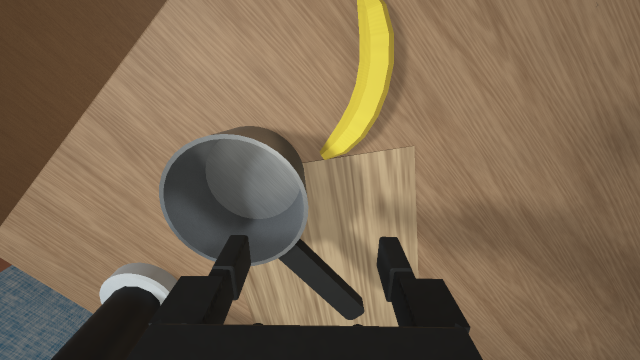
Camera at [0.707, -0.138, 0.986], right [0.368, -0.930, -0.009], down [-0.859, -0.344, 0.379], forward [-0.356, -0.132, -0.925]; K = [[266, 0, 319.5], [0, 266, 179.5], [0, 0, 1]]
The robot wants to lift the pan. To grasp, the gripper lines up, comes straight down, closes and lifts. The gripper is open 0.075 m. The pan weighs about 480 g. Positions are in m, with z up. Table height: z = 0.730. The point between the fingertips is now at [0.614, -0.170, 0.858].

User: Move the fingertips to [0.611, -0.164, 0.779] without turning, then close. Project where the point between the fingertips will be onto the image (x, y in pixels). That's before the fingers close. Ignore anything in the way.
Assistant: [308, 194]

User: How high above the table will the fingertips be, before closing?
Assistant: 0.049 m

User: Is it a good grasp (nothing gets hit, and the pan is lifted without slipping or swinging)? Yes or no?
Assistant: Yes

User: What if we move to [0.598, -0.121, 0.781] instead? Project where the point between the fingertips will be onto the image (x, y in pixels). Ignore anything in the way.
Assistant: [256, 192]

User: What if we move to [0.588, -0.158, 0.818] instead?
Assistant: [288, 239]

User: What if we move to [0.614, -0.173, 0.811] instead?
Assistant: [319, 214]

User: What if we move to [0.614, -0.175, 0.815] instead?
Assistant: [321, 217]

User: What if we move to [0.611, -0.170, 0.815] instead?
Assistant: [314, 218]

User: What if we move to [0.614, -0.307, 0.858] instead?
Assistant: [509, 315]

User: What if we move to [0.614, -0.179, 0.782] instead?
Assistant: [326, 199]
